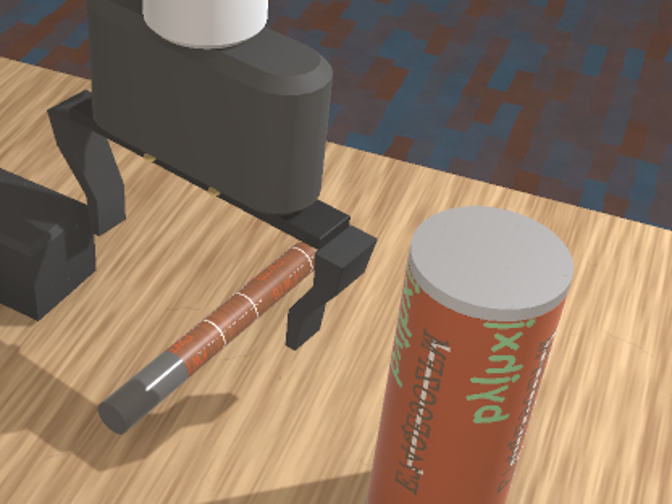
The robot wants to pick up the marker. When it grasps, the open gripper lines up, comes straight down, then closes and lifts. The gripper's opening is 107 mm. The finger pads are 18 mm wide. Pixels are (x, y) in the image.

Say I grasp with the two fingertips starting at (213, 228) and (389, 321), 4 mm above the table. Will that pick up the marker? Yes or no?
Yes
